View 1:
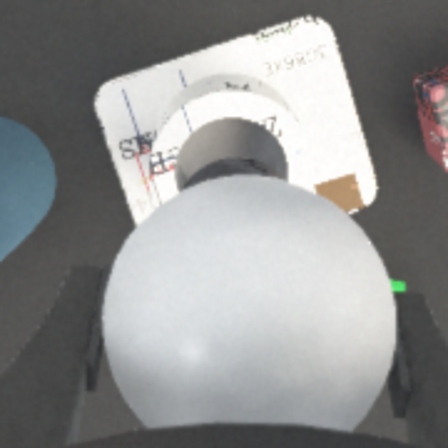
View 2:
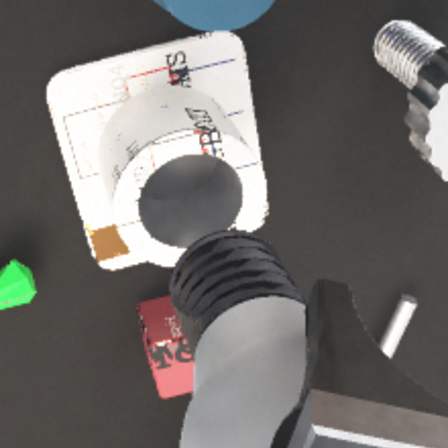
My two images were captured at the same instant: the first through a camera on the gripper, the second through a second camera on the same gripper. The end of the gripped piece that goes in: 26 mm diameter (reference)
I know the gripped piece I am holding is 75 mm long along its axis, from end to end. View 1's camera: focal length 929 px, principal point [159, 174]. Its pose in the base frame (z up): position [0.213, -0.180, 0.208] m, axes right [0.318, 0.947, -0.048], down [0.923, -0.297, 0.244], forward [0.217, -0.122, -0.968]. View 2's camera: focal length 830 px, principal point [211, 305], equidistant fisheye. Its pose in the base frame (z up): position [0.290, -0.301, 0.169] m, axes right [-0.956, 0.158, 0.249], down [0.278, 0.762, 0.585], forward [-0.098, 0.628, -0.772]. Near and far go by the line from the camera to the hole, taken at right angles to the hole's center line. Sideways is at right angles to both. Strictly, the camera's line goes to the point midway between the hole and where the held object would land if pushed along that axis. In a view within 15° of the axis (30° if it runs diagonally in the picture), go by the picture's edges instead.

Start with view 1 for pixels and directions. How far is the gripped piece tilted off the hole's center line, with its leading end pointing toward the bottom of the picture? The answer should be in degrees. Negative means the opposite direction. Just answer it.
0
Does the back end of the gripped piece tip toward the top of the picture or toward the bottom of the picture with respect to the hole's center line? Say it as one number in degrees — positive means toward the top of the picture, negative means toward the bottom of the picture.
0
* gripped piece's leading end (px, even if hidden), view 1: [235, 215]
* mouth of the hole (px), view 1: [231, 173]
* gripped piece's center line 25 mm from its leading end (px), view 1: [240, 256]
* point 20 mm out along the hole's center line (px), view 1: [234, 195]
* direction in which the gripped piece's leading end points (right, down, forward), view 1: [0.05, -0.24, 0.97]
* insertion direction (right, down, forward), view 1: [0.05, -0.24, 0.97]
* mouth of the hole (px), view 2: [191, 202]
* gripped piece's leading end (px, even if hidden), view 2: [224, 276]
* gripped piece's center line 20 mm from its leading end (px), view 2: [250, 332]
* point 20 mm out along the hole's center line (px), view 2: [211, 243]
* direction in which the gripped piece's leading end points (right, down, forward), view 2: [-0.25, -0.58, 0.77]
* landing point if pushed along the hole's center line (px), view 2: [189, 202]
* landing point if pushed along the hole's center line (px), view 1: [231, 175]
